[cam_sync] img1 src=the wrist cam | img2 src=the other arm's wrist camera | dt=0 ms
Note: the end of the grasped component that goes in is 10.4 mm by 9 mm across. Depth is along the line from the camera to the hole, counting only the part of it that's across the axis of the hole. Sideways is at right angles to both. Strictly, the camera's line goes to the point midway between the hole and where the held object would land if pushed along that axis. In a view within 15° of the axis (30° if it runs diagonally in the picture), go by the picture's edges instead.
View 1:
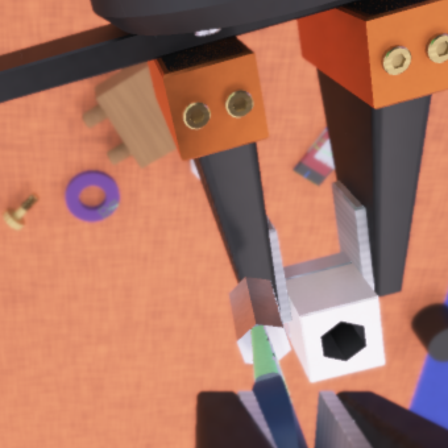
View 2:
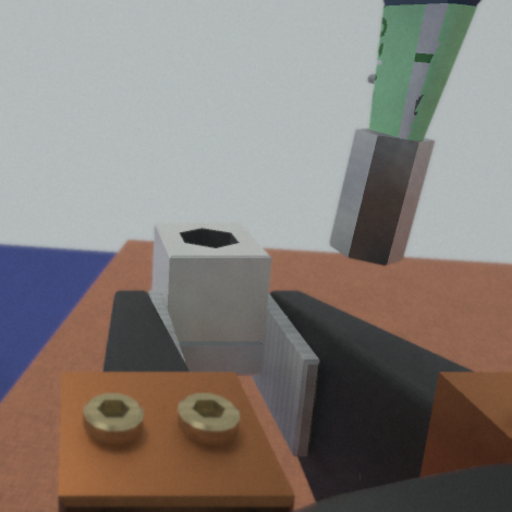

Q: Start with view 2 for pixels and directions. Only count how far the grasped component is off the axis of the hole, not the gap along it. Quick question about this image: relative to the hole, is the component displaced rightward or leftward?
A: It's displaced rightward.
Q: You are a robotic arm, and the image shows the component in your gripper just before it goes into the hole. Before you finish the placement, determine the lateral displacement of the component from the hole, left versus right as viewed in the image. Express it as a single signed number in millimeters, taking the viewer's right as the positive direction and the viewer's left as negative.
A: +25 mm
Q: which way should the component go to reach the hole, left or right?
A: left
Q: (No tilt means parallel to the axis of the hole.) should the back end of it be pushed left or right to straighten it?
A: left
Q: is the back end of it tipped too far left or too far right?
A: right
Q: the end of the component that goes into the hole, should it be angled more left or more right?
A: right
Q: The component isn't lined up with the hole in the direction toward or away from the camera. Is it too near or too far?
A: Too near
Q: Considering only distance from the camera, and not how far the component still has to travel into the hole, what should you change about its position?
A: Move it farther from the camera
